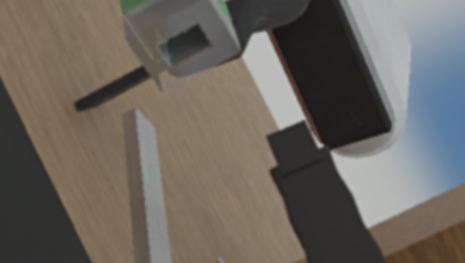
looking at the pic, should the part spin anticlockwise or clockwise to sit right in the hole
anticlockwise
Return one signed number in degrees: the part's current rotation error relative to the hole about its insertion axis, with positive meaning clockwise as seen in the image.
7.7
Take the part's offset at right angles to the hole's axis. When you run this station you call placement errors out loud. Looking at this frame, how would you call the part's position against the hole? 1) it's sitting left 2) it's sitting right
2
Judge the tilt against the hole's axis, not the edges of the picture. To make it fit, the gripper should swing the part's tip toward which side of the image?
Right
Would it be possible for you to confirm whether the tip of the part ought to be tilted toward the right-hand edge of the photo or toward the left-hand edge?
It ought to be tilted toward the right-hand edge.
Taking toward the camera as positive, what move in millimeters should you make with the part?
16.3 mm
